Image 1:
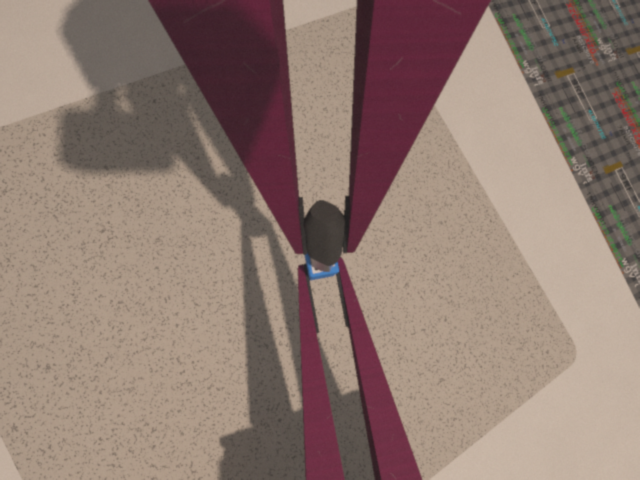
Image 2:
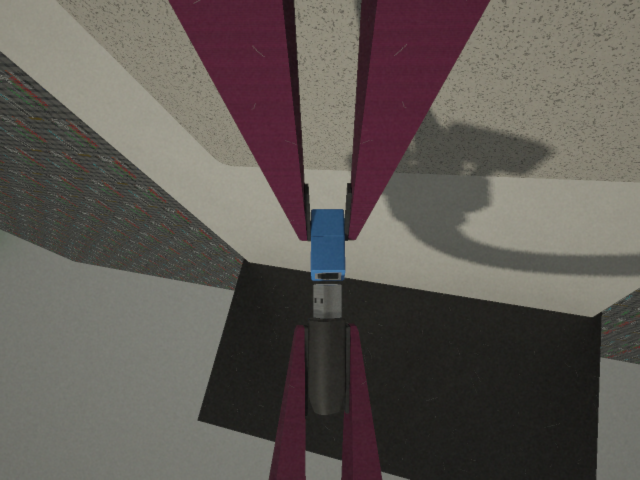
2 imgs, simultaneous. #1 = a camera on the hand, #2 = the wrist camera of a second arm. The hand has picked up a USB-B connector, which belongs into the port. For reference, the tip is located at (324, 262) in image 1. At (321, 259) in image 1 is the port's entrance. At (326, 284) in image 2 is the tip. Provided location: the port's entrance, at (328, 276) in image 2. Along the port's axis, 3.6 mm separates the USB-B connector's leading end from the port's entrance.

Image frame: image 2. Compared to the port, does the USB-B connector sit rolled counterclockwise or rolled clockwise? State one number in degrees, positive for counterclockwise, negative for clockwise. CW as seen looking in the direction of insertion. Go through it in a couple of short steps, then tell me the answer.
Across its tip, its midline runs from (318, 284) to (334, 284)
Matched to the port, that would run from (316, 284) to (336, 284)
So it's rolled about 39° clockwise
Answer: -39
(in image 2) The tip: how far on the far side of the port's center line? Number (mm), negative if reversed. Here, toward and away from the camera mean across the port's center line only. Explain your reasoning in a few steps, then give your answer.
Tip at (326, 284), port at (328, 276)
Gap along the axis ≈ 3.6 mm
Pushed straight in, it lands at (326, 274)
Its miss has a component of 1.5 px closer to the camera
Scale that way ≈ 0.74 px/mm
Offset = 1.5 / 0.74 = 2.0 mm
Answer: -2.0
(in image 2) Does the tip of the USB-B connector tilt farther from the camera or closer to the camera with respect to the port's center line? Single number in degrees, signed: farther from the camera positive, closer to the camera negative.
-16
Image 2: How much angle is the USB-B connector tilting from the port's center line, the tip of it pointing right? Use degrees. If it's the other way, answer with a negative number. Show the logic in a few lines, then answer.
Tip at (326, 284)
30 mm back along its center line: (326, 369)
If it were straight, that would be at (327, 371)
The difference has a component of 0.6 px left
At about 2.9 px/mm, that's 0.6 / 2.9 = 0.2 mm
Its tail end leans asin(0.2 / 30) = 0° that way
Answer: 0
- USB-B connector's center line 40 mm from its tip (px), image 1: (324, 217)
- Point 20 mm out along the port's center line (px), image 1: (324, 253)
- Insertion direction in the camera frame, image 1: [-0.04, 0.15, 0.99]
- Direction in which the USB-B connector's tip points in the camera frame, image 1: [0.01, 0.42, 0.91]
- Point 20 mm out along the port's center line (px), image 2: (328, 331)
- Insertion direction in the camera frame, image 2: [0.00, -0.94, 0.34]
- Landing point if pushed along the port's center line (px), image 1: (324, 263)
